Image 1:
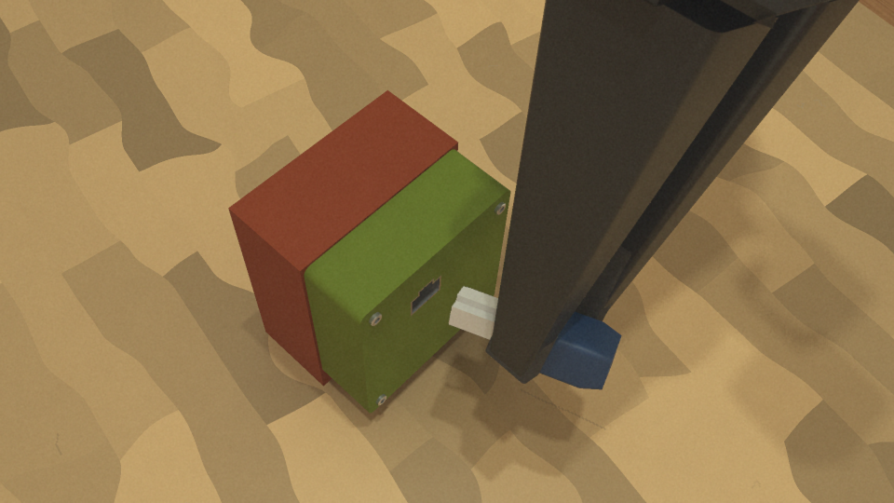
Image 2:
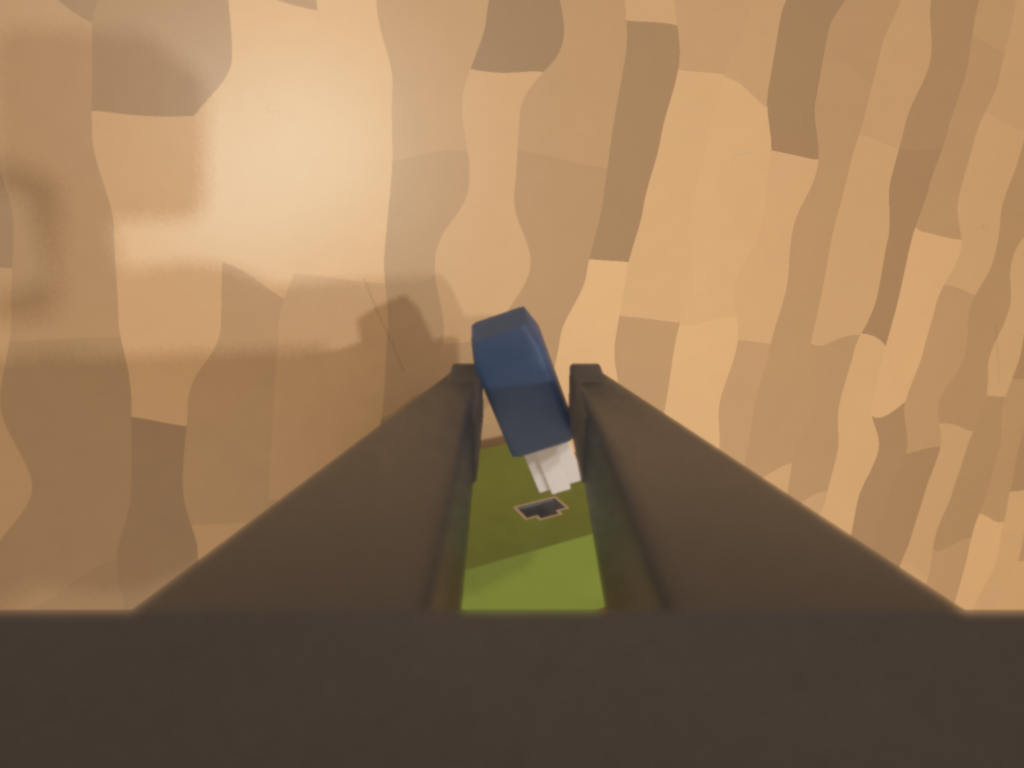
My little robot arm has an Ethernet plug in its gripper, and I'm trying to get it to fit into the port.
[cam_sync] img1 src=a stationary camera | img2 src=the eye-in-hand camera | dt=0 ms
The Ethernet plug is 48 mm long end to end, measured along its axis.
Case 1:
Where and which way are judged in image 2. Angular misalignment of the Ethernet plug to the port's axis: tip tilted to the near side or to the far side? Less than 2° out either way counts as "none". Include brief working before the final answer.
If it were straight, the Ethernet plug would be seen about 65° from end-on
It's seen about 54° from end-on
Its back end leans 65 - 54 = 11° to the near side, so its tip points to the far side
Answer: Far side
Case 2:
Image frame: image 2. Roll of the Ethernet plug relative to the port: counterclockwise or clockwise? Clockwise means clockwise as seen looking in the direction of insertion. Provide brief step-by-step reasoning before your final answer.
Across its tip, its midline runs from (539,485) to (580,473)
Matched to the port, that would run from (541,490) to (577,468)
So it's rolled about 24° clockwise
Answer: Clockwise
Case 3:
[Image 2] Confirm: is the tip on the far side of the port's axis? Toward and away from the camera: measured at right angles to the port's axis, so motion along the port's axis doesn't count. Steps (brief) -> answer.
Image 2: tip at (559,479), port at (540,507)
Image 1: tip at (457,305), port at (425,295)
Let g be the gap along the axis, d the offset away from image 2's camera, and s the offset to the right in image 2
s ≈ 5.5 mm
In image 2 it looks 7.1 mm out along the axis: 0.89 g + 0.46 d - 0.01 s = 7.1
In image 1 it looks -3.8 mm across the axis (down is positive): 0.75 d + 0.66 s = -3.8
Solving: g = 13.2 mm, d = -9.9 mm
Answer: No
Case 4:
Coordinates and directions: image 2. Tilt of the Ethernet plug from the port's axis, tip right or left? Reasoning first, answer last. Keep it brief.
Tip at (559,479)
30 mm back along its center line: (523,386)
If it were straight, that would be at (555,372)
The difference has a component of 32.5 px left
At about 3.99 px/mm, that's 32.5 / 3.99 = 8.1 mm
Its back end leans asin(8.1 / 30) = 16° that way, so its tip points right
Answer: Right
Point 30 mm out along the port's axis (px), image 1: (497,355)
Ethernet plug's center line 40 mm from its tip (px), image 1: (585,352)
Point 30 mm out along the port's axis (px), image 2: (535,409)
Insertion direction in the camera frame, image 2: [0.06, 0.95, 0.30]
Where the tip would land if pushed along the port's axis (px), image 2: (561,524)
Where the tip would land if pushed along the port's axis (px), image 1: (424,278)
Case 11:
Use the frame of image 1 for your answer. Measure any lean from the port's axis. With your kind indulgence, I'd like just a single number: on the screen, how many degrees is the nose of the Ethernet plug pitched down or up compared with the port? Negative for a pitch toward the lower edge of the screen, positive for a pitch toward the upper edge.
-19°
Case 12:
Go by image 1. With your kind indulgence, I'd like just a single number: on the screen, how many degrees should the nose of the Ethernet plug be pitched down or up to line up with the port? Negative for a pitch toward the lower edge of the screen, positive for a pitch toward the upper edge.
+19°
